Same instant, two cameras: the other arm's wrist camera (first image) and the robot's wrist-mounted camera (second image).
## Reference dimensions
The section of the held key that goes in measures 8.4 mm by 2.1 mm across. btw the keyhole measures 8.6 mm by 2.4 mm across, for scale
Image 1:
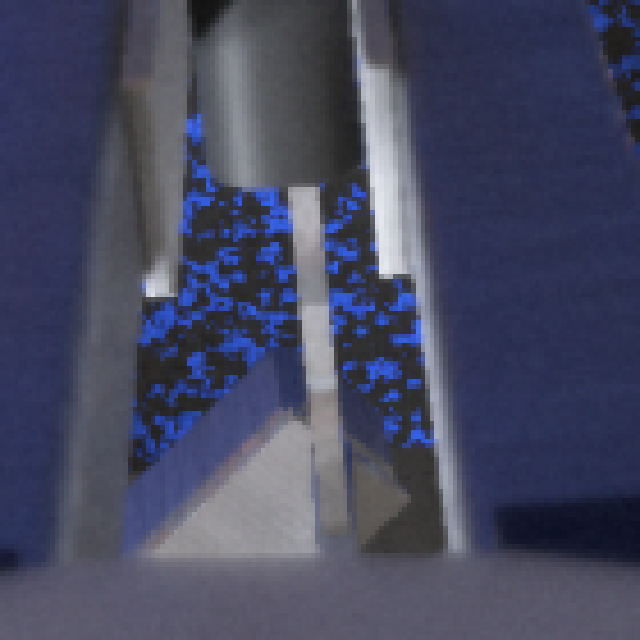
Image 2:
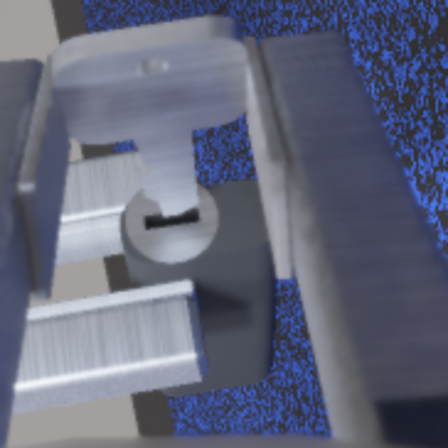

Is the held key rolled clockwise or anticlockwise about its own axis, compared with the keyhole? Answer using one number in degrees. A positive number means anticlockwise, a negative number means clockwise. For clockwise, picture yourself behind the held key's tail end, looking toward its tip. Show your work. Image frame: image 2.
Across its tip, its midline runs from [162, 210] to [178, 207]
Matched to the keyhole, that would run from [162, 210] to [178, 207]
So it's rolled about 0°
Answer: 0
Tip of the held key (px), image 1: [302, 179]
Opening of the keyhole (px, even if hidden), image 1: [297, 132]
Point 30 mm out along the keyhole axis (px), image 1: [330, 473]
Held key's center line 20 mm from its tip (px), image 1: [325, 407]
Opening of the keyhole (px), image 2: [171, 219]
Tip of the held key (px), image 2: [170, 209]
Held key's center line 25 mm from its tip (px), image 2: [160, 138]
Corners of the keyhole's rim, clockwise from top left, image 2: [143, 216], [198, 207], [200, 221], [145, 230]
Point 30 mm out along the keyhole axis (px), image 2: [160, 135]
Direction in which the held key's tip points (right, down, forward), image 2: [0.04, 0.48, 0.87]
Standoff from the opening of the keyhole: 3.9 mm
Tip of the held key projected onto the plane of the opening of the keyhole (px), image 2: [171, 218]
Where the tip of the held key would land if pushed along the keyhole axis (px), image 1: [297, 131]

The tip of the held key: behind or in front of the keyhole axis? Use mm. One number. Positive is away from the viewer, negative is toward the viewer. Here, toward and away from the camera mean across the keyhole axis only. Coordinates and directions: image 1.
0.0
